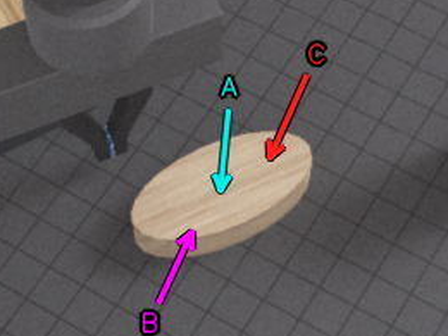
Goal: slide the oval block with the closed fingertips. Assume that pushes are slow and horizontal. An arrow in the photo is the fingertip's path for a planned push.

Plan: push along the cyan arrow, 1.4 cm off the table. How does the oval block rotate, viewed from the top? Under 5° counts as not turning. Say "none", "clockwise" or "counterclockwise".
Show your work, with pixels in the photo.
The push goes from (228, 110) to (220, 190).
In the photo, it goes mostly down.
The center of mass is at (222, 194).
The push's line passes through the center of mass.
Pushing down, through the center of mass, slides it with almost no turn.
Answer: none
